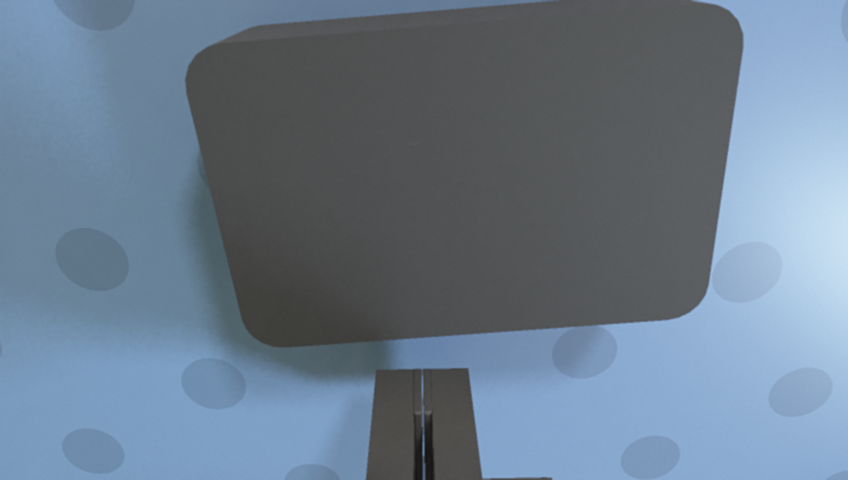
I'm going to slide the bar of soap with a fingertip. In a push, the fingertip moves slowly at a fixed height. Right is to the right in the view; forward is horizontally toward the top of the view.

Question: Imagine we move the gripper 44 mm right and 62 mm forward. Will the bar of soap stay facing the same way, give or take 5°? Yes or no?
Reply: No

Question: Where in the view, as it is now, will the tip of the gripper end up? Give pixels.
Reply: (663, 143)
